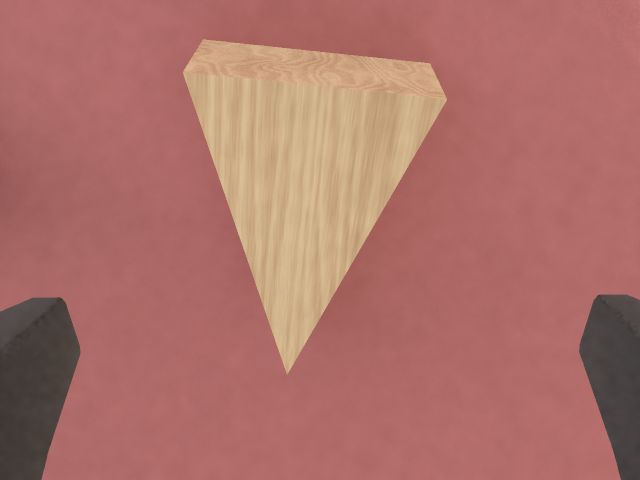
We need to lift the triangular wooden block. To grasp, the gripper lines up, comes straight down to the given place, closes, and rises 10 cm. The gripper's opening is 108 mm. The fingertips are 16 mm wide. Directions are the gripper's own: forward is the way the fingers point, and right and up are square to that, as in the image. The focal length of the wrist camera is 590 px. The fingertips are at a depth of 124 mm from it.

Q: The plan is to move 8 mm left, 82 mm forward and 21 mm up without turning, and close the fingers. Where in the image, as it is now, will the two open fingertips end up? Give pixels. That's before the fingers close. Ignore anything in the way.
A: (126, 92) and (479, 89)

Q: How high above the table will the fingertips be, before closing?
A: 17 mm

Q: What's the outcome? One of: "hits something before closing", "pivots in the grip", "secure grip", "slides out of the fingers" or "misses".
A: secure grip
